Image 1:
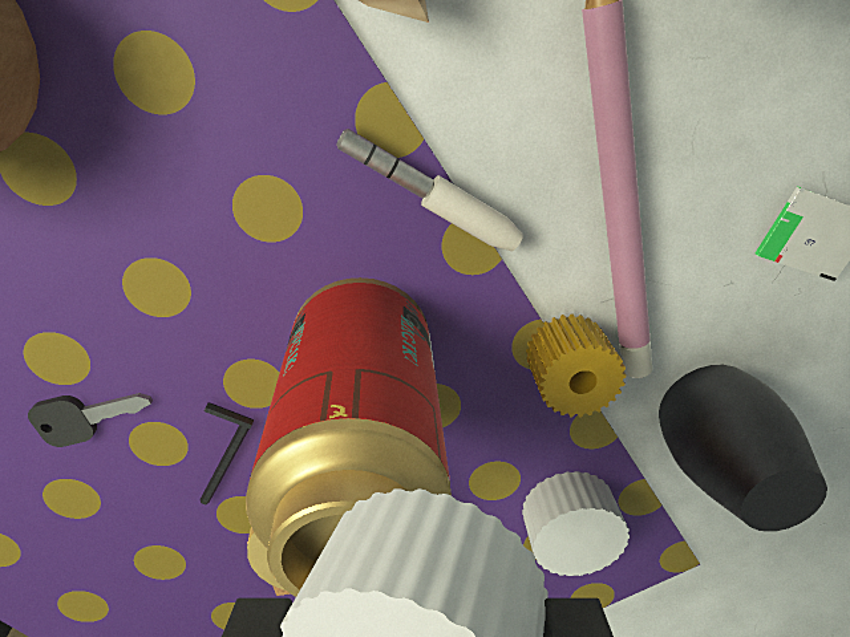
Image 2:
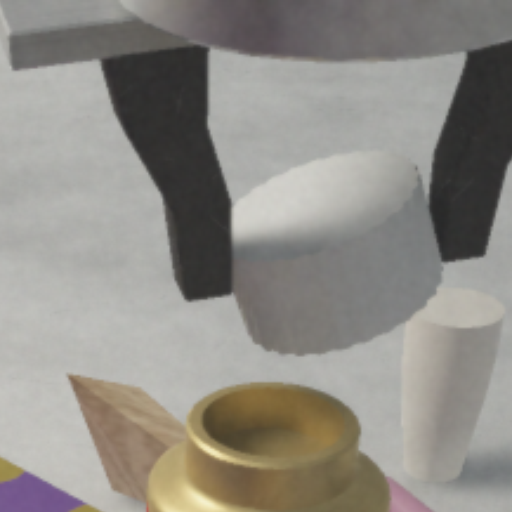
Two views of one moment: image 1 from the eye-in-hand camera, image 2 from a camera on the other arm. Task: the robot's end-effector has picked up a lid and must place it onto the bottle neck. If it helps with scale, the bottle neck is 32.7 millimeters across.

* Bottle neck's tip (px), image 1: (346, 560)
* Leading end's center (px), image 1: (435, 575)
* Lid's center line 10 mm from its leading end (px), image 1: (418, 626)
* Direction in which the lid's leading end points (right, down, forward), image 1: [0.29, -0.43, 0.86]
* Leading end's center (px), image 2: (342, 297)
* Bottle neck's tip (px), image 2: (272, 421)
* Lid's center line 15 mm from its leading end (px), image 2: (321, 227)
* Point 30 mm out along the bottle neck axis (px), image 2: (283, 268)
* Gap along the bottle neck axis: 16 mm
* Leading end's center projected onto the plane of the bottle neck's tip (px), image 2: (335, 375)
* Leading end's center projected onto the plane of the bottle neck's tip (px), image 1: (429, 504)
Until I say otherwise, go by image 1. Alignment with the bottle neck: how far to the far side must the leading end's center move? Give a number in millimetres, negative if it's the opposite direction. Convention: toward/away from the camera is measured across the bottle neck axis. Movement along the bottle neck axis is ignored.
16
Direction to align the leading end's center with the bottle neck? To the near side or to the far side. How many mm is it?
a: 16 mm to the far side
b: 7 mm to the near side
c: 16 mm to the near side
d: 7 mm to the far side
a
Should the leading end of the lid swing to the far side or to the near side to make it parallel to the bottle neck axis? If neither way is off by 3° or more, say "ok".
ok
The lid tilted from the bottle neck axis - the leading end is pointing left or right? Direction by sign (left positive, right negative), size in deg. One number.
-20.4
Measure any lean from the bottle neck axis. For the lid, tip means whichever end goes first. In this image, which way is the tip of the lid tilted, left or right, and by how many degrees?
Right, 20.4 degrees
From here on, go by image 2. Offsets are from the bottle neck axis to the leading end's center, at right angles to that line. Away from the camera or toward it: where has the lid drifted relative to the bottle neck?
Away from it
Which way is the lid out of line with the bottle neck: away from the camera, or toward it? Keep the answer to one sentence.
It is out of line away from the camera.
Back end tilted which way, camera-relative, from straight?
Toward the camera.
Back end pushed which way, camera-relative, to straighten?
Away from the camera.
